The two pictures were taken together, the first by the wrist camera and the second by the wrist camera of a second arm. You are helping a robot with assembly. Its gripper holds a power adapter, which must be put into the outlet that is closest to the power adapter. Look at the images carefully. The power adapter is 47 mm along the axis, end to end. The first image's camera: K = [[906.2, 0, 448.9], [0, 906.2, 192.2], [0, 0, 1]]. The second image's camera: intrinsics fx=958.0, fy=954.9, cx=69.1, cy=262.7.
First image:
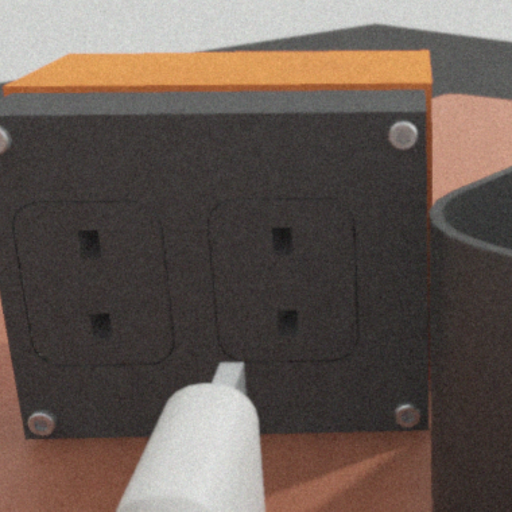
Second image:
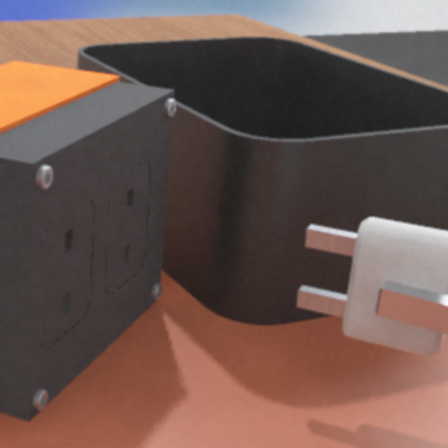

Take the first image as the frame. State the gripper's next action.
It's lined up and straight, so guide it straight in.
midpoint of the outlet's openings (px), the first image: (285, 283)
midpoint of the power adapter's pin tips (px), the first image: (238, 431)
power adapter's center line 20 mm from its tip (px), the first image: (215, 502)
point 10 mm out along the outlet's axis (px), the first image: (279, 300)
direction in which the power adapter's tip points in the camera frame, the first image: [-0.04, -0.32, 0.95]
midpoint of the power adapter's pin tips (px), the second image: (302, 265)
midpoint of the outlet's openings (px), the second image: (128, 227)
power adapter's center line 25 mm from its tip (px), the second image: (379, 282)
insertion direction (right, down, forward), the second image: [-0.88, -0.21, 0.42]
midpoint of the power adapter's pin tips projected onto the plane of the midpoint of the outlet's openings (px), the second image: (128, 228)
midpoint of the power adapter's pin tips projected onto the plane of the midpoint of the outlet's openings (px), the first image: (285, 283)
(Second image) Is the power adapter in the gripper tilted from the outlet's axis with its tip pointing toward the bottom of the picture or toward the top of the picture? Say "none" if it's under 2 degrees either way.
none
